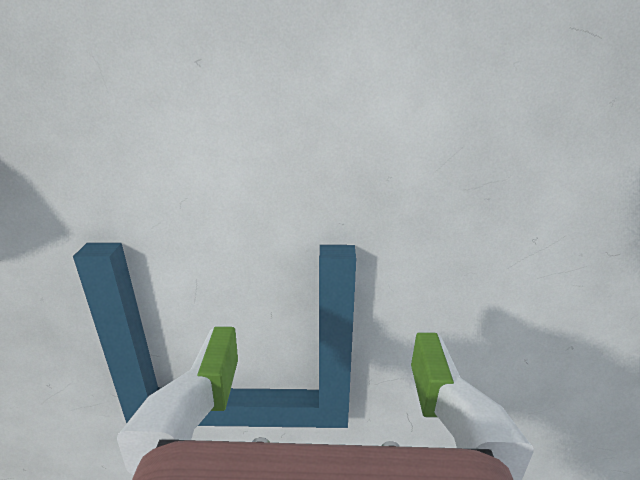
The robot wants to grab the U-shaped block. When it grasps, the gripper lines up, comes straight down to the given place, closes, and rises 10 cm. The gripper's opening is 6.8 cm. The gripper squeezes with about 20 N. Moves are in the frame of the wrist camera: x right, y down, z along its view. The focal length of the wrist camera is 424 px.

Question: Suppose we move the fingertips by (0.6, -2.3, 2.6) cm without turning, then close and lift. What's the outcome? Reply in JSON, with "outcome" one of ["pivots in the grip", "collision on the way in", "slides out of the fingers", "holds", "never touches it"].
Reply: {"outcome": "never touches it"}

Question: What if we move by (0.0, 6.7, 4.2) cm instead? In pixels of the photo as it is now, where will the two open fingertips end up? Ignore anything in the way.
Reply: (254, 459) and (394, 464)

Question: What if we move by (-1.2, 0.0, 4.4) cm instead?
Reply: (229, 321) and (368, 326)

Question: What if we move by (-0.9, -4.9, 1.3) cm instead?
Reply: (222, 219) and (385, 224)

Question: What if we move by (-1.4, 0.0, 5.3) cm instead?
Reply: (230, 318) and (363, 322)

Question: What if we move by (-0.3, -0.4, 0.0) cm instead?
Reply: (230, 332) and (406, 337)

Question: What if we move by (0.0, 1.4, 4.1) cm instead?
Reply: (253, 352) and (394, 356)
